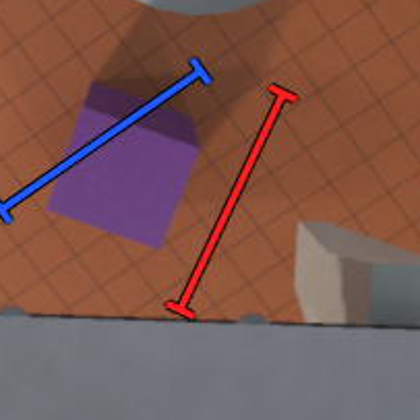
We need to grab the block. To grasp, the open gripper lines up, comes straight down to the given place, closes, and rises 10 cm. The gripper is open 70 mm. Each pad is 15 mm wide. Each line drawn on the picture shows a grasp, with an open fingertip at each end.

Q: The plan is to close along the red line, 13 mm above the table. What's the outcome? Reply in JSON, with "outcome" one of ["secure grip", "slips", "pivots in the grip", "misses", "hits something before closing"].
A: {"outcome": "misses"}
